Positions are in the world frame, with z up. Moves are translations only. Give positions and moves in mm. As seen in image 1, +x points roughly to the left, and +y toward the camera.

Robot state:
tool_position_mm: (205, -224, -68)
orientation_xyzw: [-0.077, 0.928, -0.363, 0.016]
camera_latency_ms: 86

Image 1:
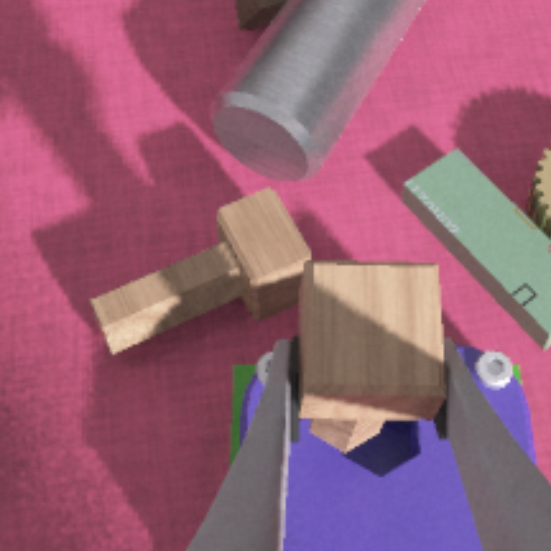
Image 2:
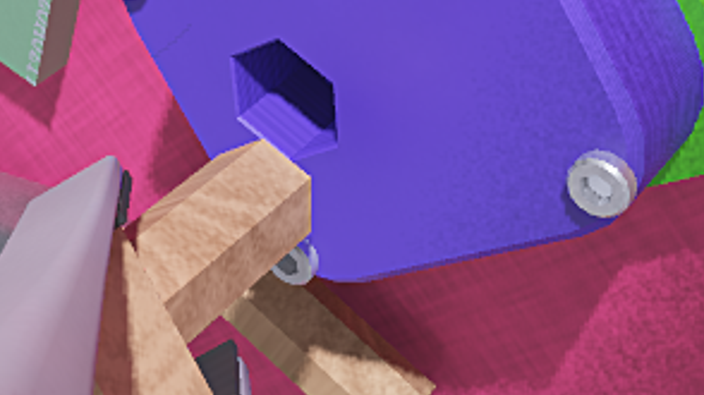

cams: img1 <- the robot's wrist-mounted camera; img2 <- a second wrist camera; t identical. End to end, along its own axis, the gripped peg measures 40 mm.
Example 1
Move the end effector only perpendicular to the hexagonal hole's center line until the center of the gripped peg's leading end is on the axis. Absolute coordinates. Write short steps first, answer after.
Now at (205, -224, -68)
Move by (-6, -1, 0)
x: 205 - 6 = 199
y: -224 - 1 = -225
z: -68 + 0 = -68
=> (199, -225, -68)
